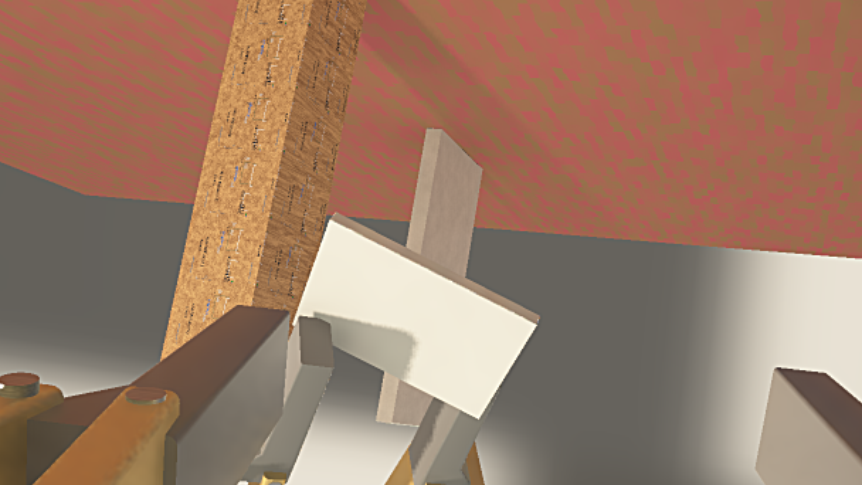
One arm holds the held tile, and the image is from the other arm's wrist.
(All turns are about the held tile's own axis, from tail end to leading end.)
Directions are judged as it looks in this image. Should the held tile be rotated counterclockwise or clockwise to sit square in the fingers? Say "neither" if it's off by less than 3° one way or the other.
Counterclockwise

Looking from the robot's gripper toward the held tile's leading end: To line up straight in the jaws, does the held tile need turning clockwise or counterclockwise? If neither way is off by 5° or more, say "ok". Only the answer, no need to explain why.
Clockwise

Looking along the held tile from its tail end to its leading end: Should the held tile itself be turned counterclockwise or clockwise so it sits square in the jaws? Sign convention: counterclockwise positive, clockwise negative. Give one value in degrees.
-27

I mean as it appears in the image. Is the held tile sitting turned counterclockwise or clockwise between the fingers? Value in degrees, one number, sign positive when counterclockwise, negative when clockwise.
-27
